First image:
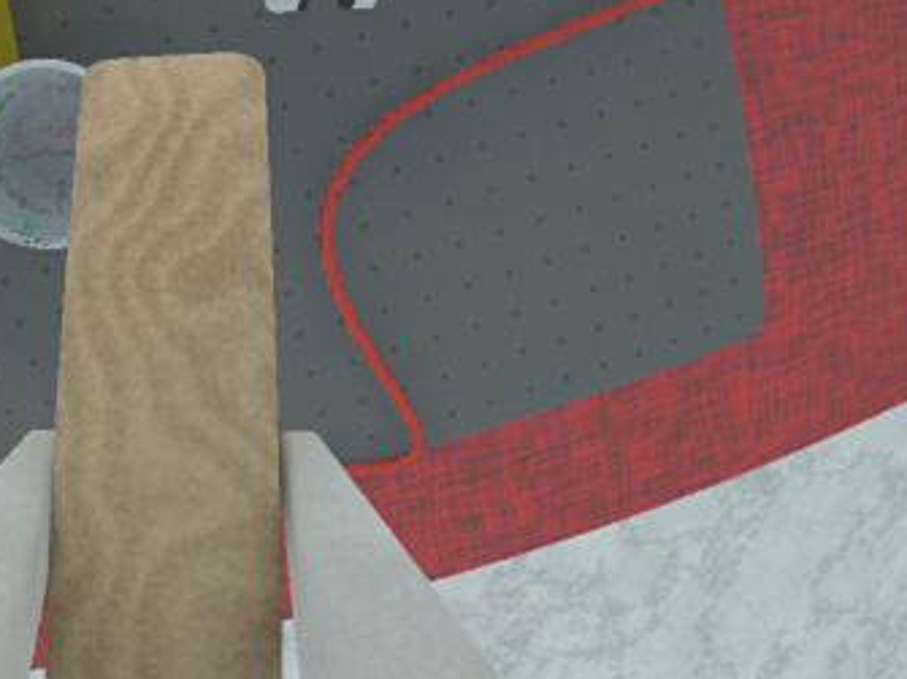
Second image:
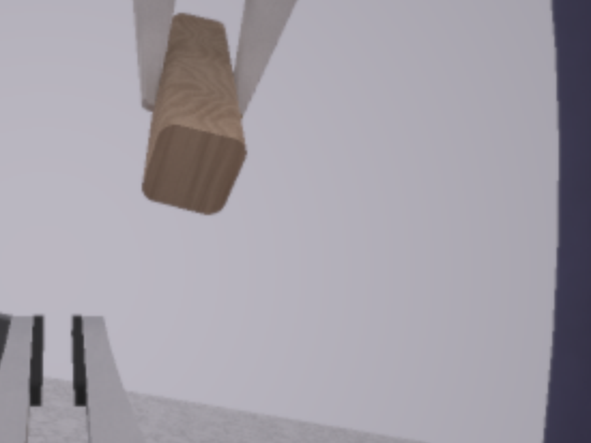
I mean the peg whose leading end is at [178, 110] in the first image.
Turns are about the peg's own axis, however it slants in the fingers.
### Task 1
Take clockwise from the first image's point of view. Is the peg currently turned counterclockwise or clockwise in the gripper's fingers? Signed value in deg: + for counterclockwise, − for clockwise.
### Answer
5
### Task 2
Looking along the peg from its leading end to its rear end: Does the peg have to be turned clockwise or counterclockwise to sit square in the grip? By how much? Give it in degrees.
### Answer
Counterclockwise, 5°
